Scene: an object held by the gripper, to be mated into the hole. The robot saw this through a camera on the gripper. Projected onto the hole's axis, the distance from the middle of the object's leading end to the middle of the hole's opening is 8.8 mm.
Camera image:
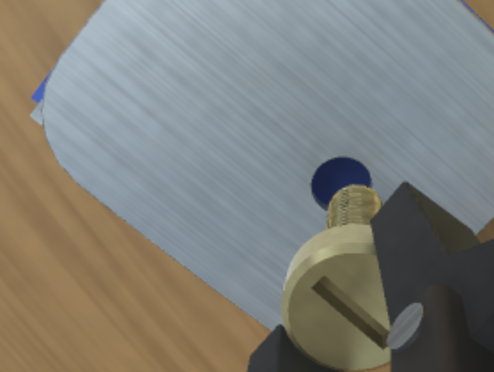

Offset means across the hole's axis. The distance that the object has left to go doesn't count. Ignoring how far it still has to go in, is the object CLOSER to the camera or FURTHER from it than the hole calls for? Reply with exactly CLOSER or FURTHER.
FURTHER
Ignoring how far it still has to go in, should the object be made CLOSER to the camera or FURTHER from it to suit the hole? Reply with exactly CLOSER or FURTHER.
CLOSER
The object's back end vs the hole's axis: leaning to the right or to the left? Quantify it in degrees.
4.7° left
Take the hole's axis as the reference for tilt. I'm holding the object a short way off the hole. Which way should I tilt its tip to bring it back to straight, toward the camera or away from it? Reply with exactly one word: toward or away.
toward
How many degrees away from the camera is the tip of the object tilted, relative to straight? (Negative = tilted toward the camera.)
4.7°
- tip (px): (356, 210)
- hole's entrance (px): (341, 185)
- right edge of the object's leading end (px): (383, 205)
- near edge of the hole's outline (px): (335, 157)
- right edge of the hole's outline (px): (371, 179)
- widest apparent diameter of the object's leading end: 55 px
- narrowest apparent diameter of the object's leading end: 51 px
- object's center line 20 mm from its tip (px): (355, 255)
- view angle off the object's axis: 19.9°
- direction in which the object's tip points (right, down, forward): [0.10, -0.22, 0.97]
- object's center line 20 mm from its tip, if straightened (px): (368, 263)
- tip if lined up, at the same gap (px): (345, 204)
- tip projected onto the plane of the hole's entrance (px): (351, 191)
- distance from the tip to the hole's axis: 2 mm
